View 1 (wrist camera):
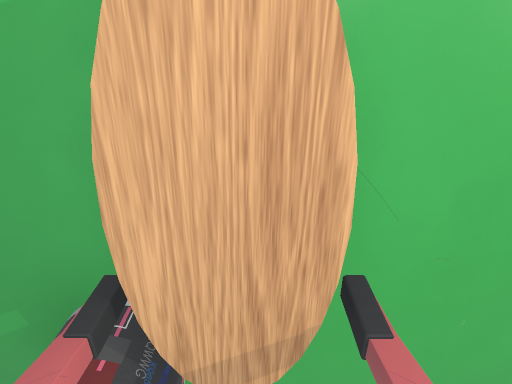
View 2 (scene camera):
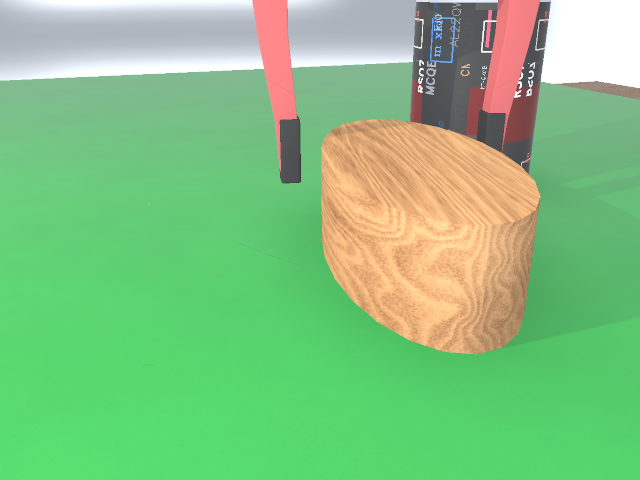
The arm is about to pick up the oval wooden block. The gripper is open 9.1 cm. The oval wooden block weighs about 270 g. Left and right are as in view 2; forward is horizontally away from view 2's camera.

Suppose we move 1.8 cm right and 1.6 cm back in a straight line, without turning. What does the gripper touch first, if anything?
The oval wooden block
